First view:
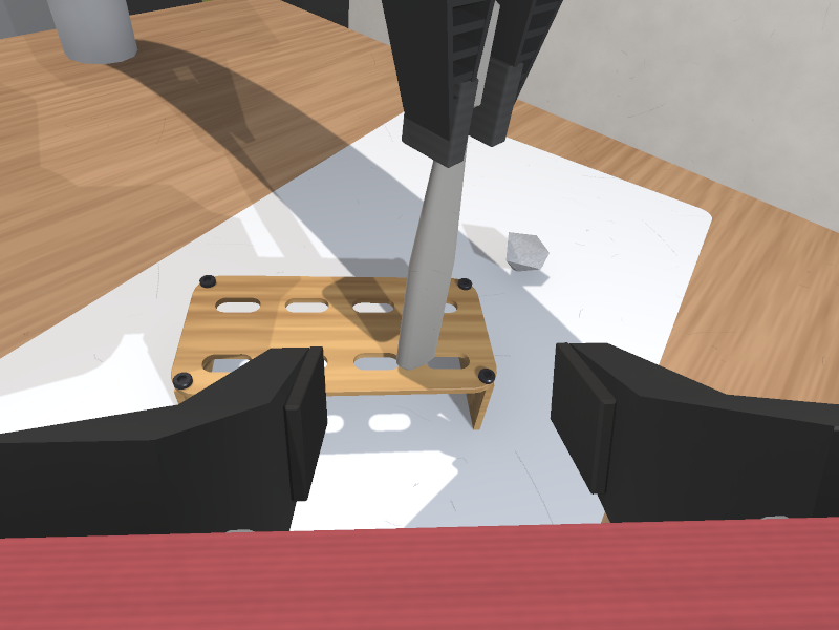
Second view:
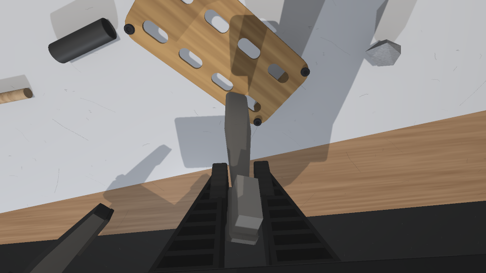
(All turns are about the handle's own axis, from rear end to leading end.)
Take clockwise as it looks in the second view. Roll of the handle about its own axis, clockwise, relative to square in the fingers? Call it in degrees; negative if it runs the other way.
17

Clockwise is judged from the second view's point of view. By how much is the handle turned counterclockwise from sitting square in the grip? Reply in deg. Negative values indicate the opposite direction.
-17

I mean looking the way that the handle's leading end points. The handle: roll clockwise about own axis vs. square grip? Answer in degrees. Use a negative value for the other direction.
17
